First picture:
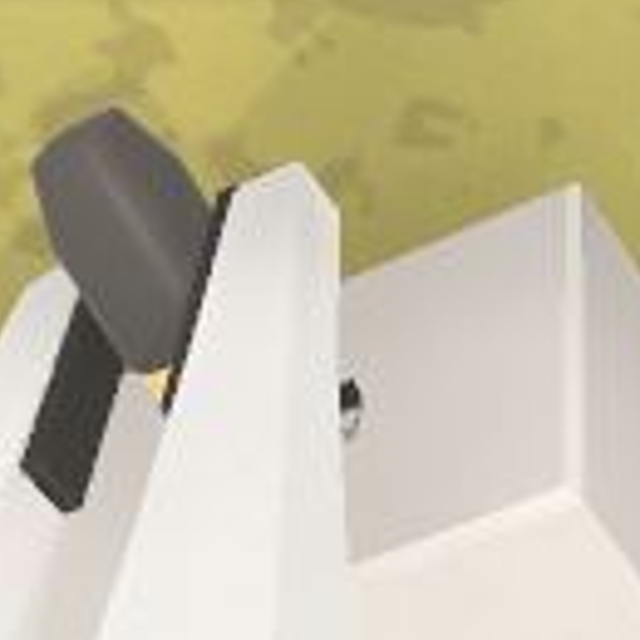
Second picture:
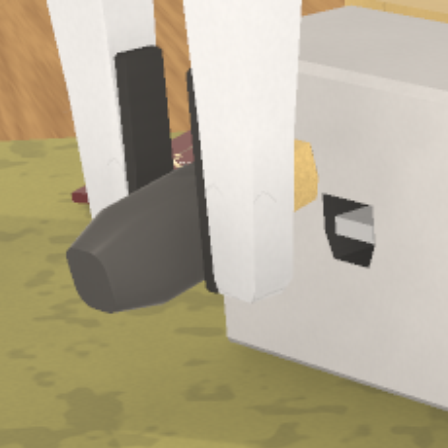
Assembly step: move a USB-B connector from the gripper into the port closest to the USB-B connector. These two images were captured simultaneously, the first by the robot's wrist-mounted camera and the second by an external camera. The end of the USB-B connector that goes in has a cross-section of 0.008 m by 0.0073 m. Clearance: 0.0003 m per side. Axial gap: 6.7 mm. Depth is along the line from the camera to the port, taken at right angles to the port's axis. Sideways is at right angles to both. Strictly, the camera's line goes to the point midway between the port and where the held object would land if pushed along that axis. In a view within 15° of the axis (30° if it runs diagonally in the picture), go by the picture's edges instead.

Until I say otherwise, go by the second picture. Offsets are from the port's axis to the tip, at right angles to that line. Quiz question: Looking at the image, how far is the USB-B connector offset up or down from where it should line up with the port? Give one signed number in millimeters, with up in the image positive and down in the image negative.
+9 mm
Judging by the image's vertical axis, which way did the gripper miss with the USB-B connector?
Up
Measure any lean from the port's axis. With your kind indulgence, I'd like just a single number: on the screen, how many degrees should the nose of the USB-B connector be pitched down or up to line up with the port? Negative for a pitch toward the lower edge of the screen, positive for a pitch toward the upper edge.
-11°
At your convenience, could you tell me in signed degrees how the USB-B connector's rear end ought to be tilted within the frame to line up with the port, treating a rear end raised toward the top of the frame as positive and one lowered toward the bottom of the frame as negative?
+11°
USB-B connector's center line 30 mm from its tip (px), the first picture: (77, 140)
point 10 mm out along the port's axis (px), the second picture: (285, 252)
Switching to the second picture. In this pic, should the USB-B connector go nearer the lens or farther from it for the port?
Farther
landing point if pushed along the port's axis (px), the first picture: (317, 500)
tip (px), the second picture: (294, 165)
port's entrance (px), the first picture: (319, 422)
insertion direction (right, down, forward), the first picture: [0.48, 0.76, 0.43]
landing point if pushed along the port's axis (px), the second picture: (337, 152)
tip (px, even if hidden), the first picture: (272, 447)
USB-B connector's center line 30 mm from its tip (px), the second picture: (93, 279)
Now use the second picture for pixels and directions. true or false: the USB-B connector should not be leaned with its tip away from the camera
false
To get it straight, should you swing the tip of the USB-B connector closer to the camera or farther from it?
farther
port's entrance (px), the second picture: (349, 231)
